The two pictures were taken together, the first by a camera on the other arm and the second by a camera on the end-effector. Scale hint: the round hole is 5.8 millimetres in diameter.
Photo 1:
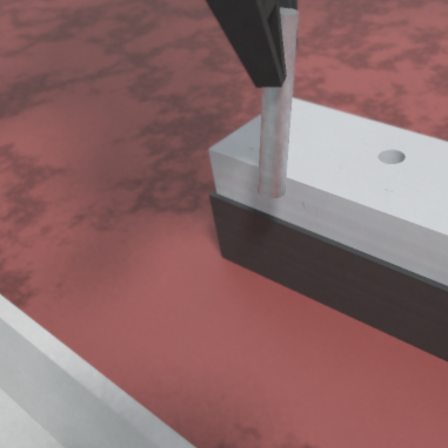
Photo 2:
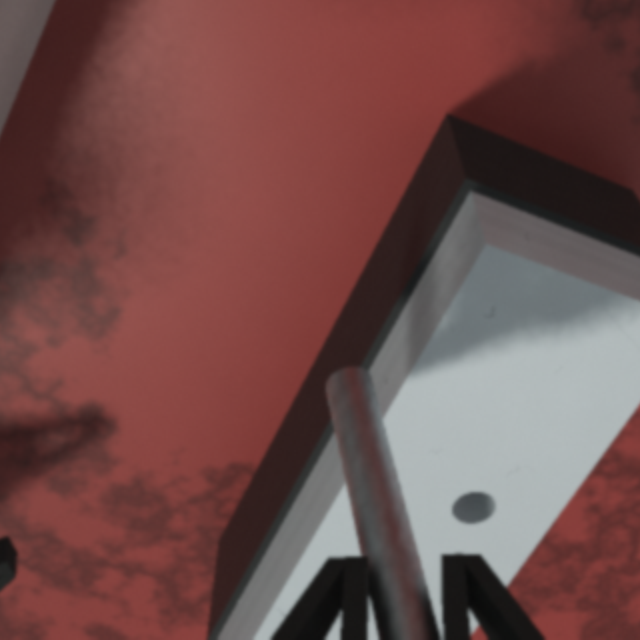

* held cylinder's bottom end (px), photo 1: (271, 191)
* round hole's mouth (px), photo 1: (391, 156)
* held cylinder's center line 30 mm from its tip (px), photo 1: (280, 39)
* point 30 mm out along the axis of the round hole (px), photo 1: (393, 18)
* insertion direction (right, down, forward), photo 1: [0.04, 0.80, 0.60]
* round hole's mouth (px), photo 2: (474, 507)
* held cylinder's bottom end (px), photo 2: (348, 383)
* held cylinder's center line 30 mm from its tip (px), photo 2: (408, 631)
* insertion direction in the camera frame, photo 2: [-0.09, -0.45, 0.89]
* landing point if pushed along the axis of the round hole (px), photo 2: (348, 379)
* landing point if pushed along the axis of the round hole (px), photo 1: (271, 194)

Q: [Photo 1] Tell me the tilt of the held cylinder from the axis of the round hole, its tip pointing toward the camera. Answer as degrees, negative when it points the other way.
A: 7

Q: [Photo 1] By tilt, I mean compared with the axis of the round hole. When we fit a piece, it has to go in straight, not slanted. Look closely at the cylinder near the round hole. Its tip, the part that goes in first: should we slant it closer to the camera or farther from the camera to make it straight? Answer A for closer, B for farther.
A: B

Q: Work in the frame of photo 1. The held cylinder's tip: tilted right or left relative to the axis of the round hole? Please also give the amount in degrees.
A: left, 9 degrees

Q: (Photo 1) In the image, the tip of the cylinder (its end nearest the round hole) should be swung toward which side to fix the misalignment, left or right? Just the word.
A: right

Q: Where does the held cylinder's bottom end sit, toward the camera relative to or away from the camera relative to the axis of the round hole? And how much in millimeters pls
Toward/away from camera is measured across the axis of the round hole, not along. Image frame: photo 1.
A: toward, 11 mm

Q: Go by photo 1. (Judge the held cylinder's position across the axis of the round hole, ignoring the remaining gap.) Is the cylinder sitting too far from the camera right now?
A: No

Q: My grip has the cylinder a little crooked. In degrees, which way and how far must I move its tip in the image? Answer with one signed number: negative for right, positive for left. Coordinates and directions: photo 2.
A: -8°

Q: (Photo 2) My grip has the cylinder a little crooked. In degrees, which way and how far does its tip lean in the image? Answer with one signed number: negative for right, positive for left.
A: 8°
